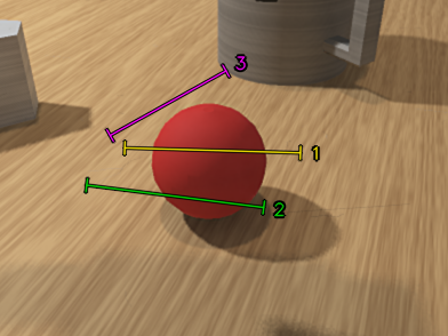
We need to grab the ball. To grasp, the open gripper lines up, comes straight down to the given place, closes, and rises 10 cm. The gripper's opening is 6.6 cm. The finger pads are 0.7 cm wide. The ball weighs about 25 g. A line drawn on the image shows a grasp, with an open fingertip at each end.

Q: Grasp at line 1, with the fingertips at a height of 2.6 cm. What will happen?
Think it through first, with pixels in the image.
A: Open fingertips: (124, 147) and (300, 152)
Way in: clear.
The fingers overlap it by 1.7 cm from their tips.
Width at the pads: 4.1 cm
Once gripped, the pads press on it about 10° from head-on.
Weight: about 25 g
Center of mass: (209, 161), 0.0 cm horizontally from the middle of where it's gripped
The pads can hold that.
Answer: It's held firmly, and lifts cleanly.
